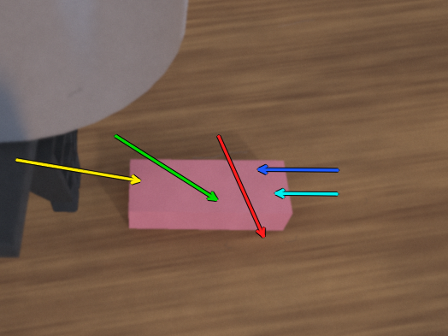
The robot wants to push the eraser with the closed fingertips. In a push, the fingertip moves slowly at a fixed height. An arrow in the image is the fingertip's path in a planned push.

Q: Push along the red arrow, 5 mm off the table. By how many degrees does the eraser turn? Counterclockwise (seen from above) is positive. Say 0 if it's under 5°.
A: -53
